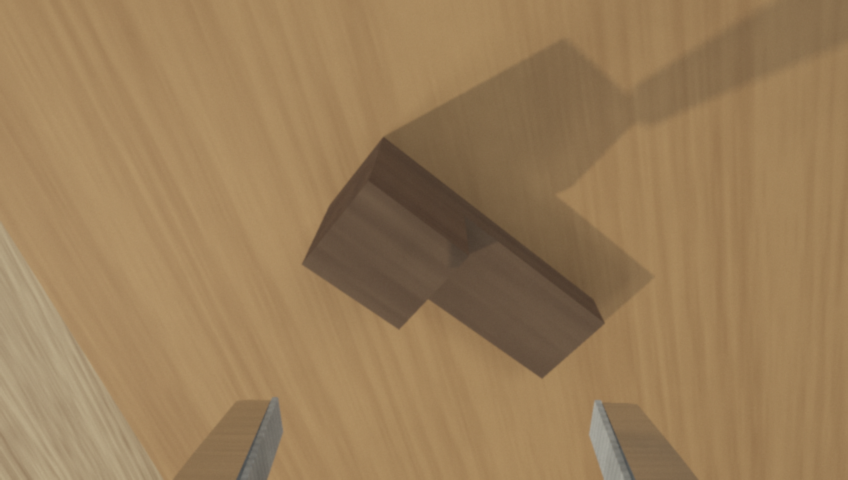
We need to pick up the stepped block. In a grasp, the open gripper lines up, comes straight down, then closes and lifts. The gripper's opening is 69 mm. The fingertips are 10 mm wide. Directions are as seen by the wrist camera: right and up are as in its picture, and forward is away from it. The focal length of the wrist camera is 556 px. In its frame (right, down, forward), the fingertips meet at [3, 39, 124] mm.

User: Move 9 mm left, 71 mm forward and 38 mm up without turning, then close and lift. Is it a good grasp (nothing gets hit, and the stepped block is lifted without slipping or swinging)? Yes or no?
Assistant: No

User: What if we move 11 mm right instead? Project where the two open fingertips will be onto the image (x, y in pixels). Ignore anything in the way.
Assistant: [331, 414] and [641, 416]

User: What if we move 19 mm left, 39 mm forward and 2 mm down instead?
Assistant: [251, 379] and [486, 381]

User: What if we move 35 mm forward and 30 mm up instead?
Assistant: [312, 270] and [554, 271]

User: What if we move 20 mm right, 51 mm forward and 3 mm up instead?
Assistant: [385, 353] and [604, 354]

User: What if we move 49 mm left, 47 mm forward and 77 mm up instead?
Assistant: [161, 117] and [384, 116]

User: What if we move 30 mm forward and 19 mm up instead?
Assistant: [309, 313] and [558, 314]

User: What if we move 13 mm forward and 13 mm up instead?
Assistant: [294, 344] and [575, 346]
